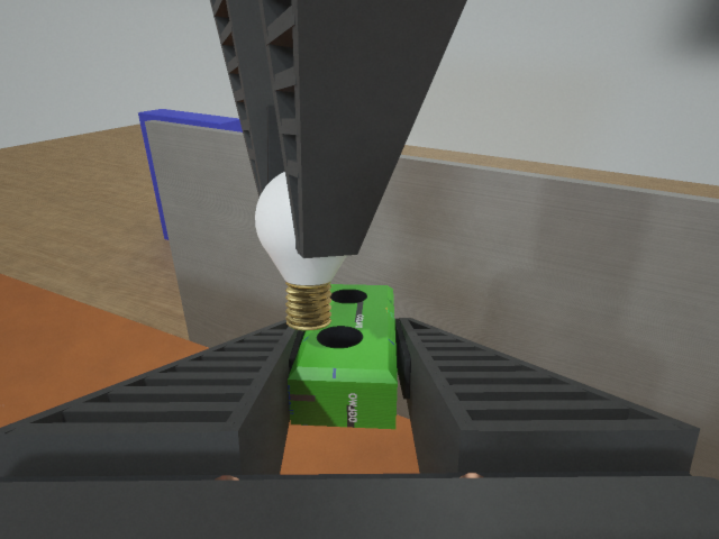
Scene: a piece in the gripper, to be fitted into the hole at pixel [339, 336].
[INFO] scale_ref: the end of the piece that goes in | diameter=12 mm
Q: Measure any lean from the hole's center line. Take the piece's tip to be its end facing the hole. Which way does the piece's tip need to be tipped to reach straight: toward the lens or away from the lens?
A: Away from the lens, by 6°.

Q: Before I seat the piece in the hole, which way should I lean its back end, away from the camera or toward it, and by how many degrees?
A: Toward the camera, by 6 degrees.

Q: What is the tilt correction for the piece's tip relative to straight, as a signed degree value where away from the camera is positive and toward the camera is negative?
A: +6°

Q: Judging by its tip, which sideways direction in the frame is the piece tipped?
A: Left

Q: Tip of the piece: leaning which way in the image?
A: Left

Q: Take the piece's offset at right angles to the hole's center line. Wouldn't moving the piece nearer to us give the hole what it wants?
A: No

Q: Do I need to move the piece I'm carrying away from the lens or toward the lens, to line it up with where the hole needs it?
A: I need to move it away from the lens.

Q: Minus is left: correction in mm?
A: 8.4 mm

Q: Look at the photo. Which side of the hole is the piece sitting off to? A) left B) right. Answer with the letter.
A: A

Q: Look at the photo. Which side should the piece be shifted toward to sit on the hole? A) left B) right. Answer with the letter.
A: B
